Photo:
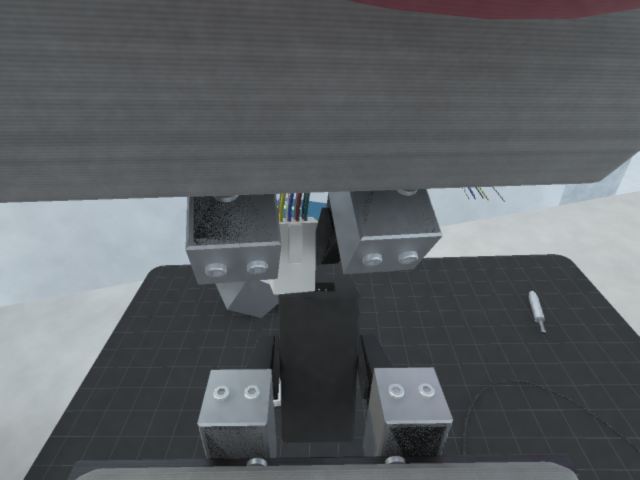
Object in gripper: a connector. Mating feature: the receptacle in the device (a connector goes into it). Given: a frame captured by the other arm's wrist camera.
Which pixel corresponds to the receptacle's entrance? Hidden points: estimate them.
(315, 287)
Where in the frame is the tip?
(292, 288)
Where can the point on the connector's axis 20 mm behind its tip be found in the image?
(292, 227)
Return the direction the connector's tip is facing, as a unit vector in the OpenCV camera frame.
[-0.02, 0.96, 0.28]
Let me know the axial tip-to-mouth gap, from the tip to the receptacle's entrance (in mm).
4.1 mm
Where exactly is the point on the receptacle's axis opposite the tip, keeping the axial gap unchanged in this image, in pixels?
(315, 276)
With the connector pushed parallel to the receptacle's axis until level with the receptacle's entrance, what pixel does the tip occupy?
(292, 300)
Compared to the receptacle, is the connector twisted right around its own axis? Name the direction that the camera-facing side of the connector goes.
Yes
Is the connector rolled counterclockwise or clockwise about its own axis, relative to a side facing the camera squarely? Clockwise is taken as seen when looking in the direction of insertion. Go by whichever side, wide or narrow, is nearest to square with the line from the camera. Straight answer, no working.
Counterclockwise
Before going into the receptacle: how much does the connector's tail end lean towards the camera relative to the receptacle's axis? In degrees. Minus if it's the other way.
0
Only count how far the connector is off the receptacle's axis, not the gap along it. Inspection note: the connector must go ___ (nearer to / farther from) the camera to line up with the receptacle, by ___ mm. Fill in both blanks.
Farther from, 10.9 mm
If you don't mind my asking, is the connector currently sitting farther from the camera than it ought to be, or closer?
closer
